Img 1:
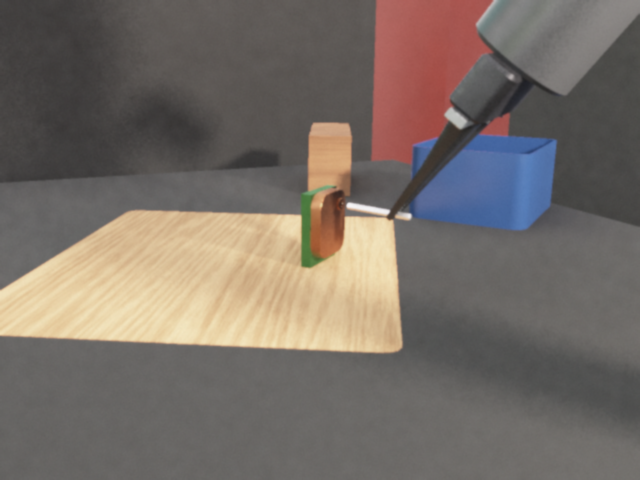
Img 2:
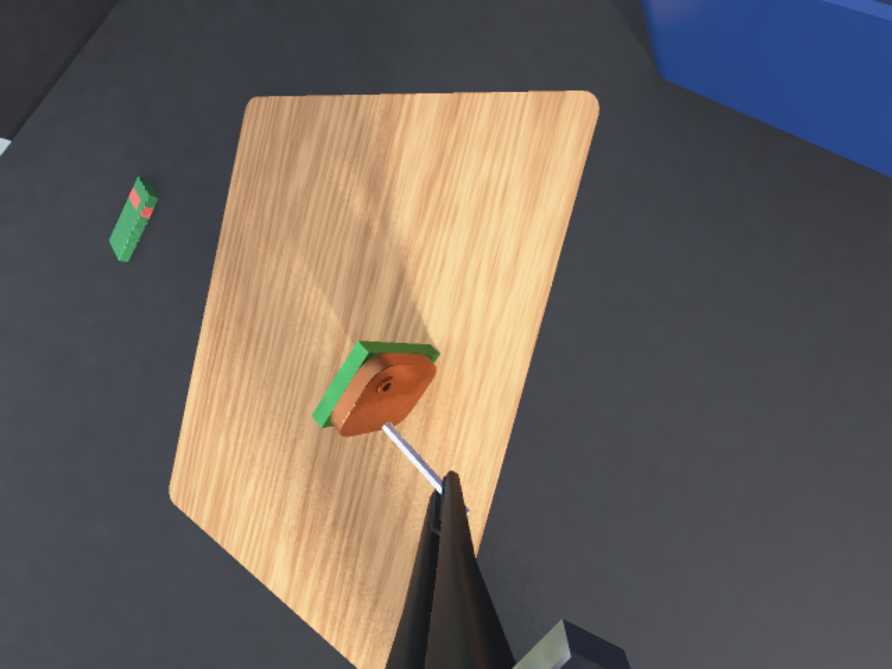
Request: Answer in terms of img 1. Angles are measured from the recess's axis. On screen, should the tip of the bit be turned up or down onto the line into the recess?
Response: down
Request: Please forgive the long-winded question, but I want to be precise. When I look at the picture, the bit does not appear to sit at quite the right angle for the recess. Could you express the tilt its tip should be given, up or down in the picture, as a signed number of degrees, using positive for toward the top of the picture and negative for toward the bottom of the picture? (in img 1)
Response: -3°
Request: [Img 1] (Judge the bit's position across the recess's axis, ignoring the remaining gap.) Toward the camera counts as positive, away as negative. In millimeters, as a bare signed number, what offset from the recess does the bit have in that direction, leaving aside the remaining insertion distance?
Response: 11
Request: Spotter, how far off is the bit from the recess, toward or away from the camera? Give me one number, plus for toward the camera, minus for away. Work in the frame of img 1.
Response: +11 mm
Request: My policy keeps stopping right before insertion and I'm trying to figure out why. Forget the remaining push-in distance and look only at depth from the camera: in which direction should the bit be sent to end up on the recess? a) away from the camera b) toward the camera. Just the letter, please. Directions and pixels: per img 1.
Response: a
